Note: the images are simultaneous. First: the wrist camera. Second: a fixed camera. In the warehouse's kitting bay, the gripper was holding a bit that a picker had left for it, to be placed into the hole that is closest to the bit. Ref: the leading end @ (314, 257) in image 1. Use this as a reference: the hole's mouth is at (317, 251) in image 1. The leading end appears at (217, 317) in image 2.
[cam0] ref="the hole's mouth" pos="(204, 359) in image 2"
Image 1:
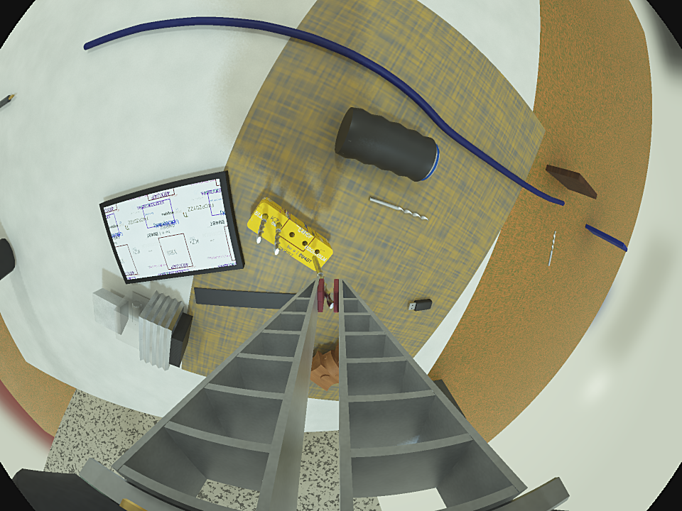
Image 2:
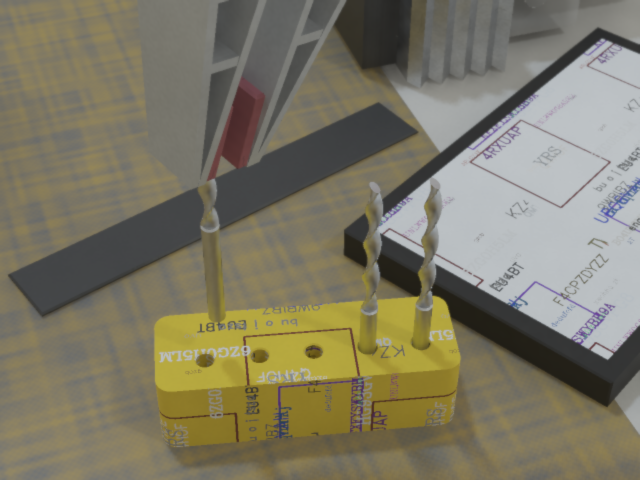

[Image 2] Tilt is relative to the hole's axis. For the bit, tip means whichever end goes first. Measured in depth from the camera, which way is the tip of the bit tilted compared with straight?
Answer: Away from the camera
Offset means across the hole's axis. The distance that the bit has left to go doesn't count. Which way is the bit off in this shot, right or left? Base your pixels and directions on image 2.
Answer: It's off to the right.
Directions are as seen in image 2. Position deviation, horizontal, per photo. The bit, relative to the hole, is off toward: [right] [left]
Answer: Right
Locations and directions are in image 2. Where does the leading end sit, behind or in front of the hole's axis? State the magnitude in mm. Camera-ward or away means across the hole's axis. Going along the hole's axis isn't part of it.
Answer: behind, 1.3 mm
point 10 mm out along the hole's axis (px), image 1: (319, 258)
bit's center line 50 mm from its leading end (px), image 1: (329, 299)
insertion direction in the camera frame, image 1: [-0.21, -0.42, 0.88]
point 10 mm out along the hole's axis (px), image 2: (201, 324)
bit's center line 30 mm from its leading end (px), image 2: (208, 204)
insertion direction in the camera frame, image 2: [-0.01, 0.74, 0.68]
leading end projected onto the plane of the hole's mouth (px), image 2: (219, 353)
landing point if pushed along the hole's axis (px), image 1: (312, 251)
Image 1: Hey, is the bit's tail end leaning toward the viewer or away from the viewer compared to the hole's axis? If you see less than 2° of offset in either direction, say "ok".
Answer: ok
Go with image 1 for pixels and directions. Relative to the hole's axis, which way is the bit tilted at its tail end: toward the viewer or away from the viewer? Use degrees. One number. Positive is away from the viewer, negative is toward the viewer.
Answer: -1
